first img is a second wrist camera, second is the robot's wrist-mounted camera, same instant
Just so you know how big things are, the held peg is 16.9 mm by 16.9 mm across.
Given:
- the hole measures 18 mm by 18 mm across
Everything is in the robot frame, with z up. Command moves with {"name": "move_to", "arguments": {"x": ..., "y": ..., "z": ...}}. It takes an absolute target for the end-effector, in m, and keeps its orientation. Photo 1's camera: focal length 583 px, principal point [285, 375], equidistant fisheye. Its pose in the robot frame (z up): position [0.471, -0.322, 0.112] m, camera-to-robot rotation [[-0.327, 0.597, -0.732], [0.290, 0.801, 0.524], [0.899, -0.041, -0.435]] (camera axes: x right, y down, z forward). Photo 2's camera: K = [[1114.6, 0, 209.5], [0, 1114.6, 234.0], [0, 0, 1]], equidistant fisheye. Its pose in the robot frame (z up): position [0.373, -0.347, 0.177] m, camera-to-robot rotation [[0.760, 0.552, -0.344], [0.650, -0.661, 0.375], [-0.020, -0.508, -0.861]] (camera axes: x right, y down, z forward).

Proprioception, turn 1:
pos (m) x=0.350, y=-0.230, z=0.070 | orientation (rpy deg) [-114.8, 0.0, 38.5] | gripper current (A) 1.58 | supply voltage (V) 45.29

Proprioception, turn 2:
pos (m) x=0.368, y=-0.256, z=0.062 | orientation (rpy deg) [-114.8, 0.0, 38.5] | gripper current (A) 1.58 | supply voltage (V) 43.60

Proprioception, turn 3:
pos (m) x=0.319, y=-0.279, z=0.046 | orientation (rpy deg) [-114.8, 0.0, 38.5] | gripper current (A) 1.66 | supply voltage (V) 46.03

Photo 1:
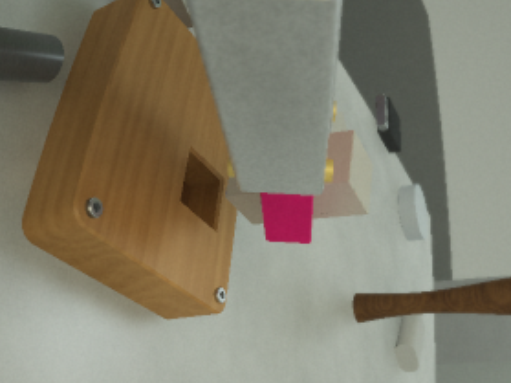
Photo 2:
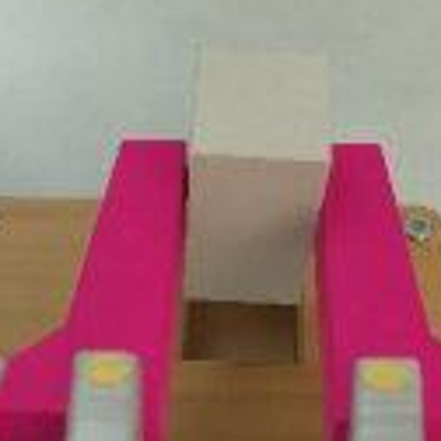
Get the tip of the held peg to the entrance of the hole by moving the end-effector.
{"name": "move_to", "arguments": {"x": 0.321, "y": -0.281, "z": 0.034}}
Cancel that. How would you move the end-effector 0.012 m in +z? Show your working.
Now at x=0.319, y=-0.279, z=0.046
Move by x=0.000, y=0.000, z=0.012
x: 0.319 + 0.000 = 0.319
y: -0.279 + 0.000 = -0.279
z: 0.046 + 0.012 = 0.058
Final answer: {"name": "move_to", "arguments": {"x": 0.319, "y": -0.279, "z": 0.058}}
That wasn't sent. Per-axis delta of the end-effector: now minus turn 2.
x=-0.049, y=-0.023, z=-0.016
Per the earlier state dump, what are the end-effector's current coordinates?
x=0.319, y=-0.279, z=0.046
